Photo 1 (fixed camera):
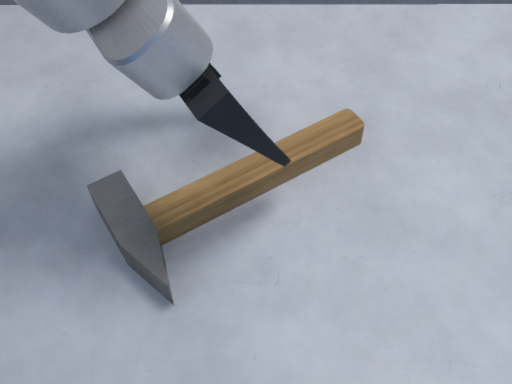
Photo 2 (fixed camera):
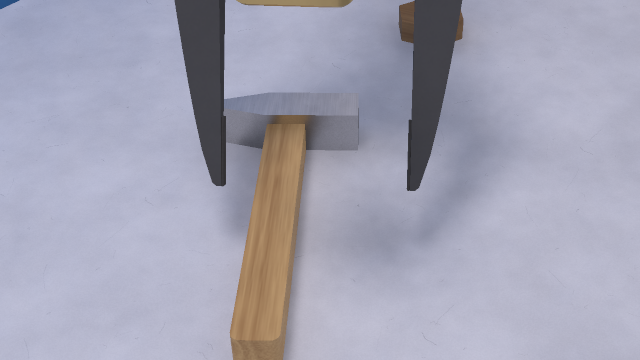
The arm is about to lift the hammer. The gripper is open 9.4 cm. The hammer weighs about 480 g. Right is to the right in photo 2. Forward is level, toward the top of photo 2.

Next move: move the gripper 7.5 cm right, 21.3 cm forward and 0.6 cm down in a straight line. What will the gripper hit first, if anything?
Nothing
